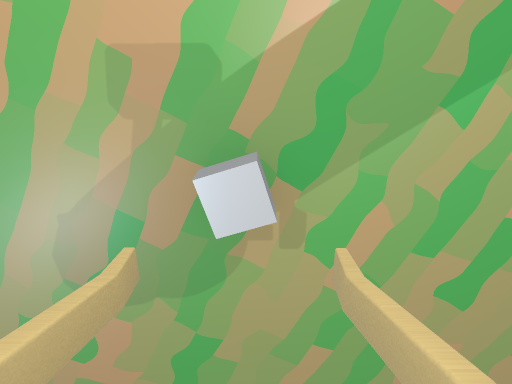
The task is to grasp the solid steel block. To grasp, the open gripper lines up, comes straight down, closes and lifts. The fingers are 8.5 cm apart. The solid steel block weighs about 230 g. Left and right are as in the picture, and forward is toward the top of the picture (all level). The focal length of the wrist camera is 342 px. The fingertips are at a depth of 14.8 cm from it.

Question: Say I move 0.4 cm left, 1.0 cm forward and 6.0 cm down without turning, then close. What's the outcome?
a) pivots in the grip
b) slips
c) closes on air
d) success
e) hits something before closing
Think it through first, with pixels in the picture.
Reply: Open fingertips: (163, 192) and (308, 192)
Their height above the table: 1.1 cm
Way in: clear.
The fingers overlap it by 0.9 cm from their tips.
Width at the pads: 4.3 cm
Once gripped, the pads press on it about 10° from head-on.
Weight: about 230 g
Center of mass: (236, 195), 0.2 cm horizontally from the middle of where it's gripped
The pads can hold that.
Answer: d

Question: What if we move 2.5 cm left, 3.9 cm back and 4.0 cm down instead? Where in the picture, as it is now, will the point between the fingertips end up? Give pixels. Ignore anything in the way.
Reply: (198, 283)

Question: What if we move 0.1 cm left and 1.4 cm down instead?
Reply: (235, 247)
